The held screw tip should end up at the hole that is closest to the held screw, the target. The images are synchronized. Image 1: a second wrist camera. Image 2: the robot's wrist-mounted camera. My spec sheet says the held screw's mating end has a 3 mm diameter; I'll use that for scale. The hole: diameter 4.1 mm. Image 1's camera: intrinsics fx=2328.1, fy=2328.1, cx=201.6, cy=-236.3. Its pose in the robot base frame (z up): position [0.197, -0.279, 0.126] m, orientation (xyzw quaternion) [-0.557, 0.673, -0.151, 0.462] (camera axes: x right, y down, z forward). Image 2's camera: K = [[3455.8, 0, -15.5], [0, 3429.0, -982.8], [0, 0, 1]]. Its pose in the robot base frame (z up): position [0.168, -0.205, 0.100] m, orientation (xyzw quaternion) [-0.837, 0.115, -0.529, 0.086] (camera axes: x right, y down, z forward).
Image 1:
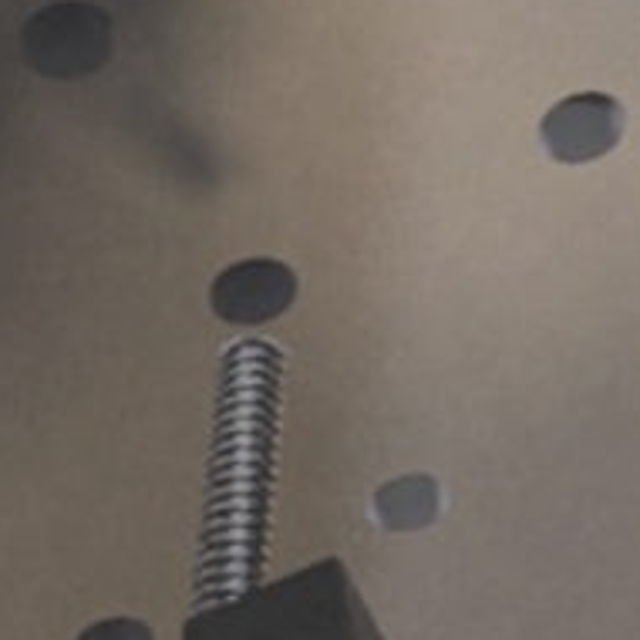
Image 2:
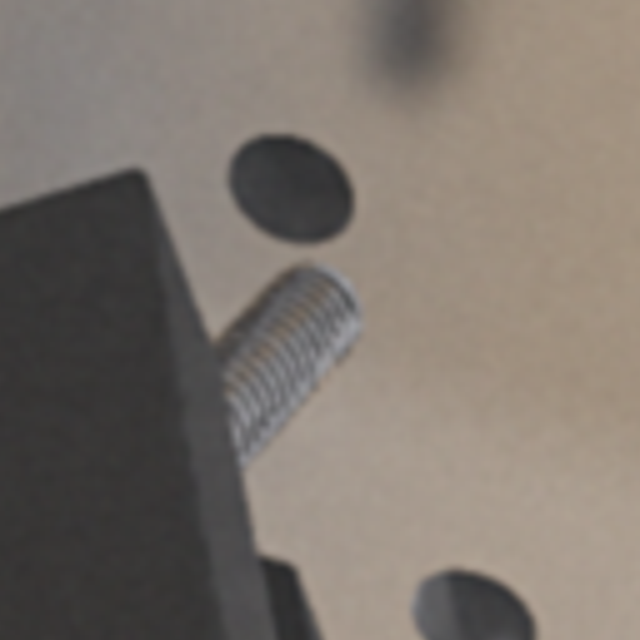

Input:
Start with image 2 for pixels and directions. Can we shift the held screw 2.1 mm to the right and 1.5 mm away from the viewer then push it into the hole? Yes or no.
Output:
No. That move goes the wrong way. Swing the held screw's tail end 11 degrees to the right and 14 degrees away from the viewer, pivoting on its tip. Move the held screw 2.1 mm to the left and 1.5 mm away from the viewer. Then push it straight in.
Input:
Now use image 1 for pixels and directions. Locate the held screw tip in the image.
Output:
(254, 353)
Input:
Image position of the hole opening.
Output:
(253, 292)
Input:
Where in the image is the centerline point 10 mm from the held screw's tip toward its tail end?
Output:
(231, 567)
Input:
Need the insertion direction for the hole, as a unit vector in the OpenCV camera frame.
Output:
[-0.16, -0.52, 0.84]
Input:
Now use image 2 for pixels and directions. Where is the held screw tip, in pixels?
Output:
(318, 308)
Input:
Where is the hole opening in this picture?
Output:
(291, 189)
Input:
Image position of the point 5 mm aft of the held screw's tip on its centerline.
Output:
(255, 374)
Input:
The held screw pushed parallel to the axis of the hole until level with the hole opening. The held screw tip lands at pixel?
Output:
(366, 183)
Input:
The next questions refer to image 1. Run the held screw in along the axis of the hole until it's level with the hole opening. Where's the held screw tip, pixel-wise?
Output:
(231, 256)
